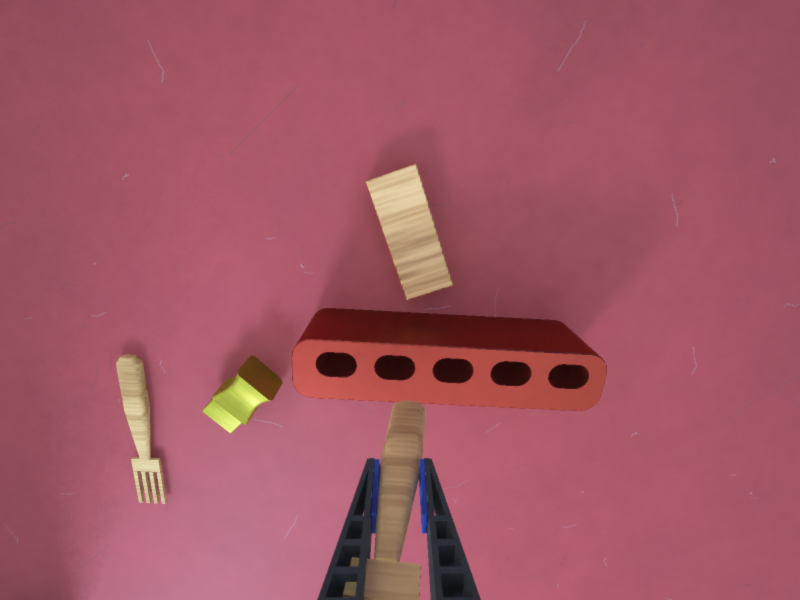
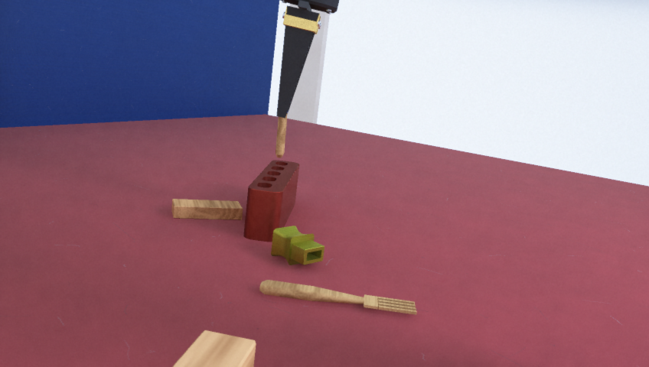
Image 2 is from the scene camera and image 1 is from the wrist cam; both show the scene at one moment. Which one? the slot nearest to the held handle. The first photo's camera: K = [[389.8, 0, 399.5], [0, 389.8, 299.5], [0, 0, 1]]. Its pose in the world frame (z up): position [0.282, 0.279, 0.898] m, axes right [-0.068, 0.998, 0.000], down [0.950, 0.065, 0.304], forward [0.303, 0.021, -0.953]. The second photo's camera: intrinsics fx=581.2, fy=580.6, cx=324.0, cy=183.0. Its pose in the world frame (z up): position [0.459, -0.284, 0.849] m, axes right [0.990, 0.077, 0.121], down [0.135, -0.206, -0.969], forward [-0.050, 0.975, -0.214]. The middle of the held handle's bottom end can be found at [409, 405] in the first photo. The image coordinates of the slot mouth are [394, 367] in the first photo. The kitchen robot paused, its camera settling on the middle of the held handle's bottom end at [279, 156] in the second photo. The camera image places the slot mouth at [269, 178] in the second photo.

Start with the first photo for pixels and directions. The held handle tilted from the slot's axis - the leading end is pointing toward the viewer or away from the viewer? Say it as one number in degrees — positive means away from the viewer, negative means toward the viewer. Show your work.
If it were straight, the held handle would be seen about 33° from end-on
It's seen about 32° from end-on
Its back end leans 33 - 32 = 1° toward the viewer, so its leading end points away from the viewer
Final answer: 1

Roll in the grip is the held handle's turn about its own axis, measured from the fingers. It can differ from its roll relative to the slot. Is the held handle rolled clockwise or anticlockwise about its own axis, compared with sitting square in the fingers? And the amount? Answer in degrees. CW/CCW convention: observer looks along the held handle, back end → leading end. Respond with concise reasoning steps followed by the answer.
Across its leading end, its midline runs from [399, 404] to [419, 406]
Square in the fingers, that would run from [399, 404] to [419, 406]
So it's rolled about 0°
Final answer: 0°

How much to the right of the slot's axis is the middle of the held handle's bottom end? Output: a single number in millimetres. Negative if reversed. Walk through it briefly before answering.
Leading end at [409, 405], slot at [394, 367]
Gap along the axis ≈ 22.6 mm
Pushed straight in, it lands at [408, 380]
Its miss has a component of 13.7 px to the right
Scale that way ≈ 1.97 px/mm
Offset = 13.7 / 1.97 = 7.0 mm
Final answer: 7.0

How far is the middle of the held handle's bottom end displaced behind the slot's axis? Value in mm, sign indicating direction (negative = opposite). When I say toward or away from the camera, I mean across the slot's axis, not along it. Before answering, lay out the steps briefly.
The first photo: leading end at [409, 405], slot at [394, 367]
The second photo: leading end at [279, 156], slot at [269, 178]
Let g be the gap along the axis, d the offset away from the first photo's camera, and s the offset to the right in the first photo
s ≈ 7.0 mm
In the first photo it looks 16.7 mm out along the axis: 0.46 g + 0.89 d - 0.03 s = 16.7
In the second photo it looks 23.4 mm out along the axis: 0.98 g - 0.02 d + 0.22 s = 23.4
Solving: g = 22.5 mm, d = 7.4 mm
Final answer: 7.4
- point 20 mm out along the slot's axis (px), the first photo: [394, 388]
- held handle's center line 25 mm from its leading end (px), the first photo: [404, 440]
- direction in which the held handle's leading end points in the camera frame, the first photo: [0.11, -0.29, 0.95]
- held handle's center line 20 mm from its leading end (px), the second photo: [281, 137]
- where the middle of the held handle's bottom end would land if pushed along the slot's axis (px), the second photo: [277, 178]

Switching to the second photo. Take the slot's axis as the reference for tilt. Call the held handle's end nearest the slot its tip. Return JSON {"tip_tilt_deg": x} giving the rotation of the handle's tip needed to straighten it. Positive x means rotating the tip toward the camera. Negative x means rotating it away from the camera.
{"tip_tilt_deg": 6}

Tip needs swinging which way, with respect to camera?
Toward the camera.
